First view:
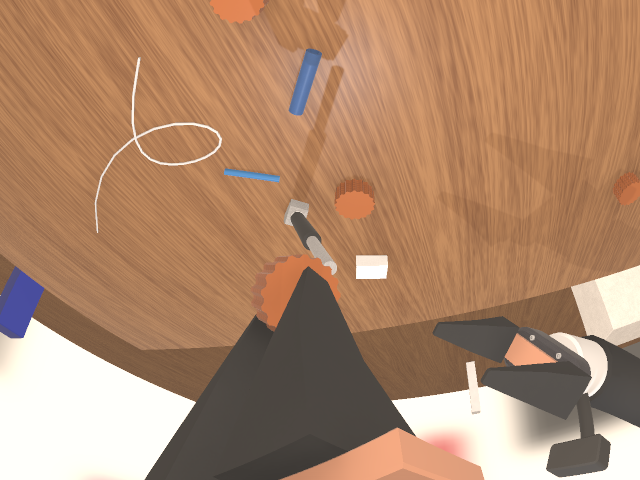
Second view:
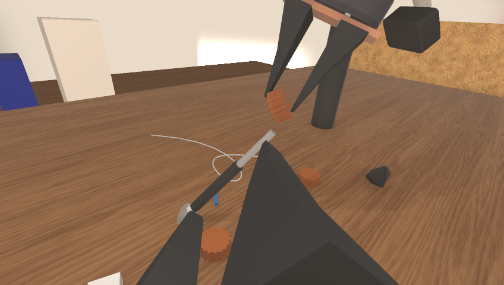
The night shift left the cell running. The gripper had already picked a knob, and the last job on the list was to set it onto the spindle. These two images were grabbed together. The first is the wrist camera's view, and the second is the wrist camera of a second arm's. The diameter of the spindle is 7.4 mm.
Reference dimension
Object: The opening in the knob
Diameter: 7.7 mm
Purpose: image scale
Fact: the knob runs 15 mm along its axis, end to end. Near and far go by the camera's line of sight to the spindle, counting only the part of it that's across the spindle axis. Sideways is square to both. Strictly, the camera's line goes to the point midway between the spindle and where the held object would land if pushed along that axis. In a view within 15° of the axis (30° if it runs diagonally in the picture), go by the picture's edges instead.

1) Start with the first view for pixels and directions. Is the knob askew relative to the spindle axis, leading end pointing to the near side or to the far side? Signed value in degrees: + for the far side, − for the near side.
+10

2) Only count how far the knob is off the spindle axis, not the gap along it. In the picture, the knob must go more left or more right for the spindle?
More right

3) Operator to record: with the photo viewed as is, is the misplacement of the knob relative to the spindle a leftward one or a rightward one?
Leftward

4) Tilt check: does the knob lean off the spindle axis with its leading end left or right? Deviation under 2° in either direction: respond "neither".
Left

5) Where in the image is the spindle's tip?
(329, 268)

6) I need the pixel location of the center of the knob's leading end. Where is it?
(288, 294)

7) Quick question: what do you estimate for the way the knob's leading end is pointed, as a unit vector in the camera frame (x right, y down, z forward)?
[-0.44, 0.07, 0.89]

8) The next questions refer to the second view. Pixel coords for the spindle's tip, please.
(273, 132)

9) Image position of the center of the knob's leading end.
(273, 107)

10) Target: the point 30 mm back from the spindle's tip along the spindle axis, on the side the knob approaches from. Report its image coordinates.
(294, 111)

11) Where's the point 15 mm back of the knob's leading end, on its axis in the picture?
(287, 102)

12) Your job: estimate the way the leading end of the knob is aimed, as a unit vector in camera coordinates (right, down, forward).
[-0.88, 0.31, 0.37]

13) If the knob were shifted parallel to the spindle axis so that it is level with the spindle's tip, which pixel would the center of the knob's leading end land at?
(263, 118)

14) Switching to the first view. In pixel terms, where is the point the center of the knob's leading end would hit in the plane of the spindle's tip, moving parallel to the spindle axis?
(285, 282)
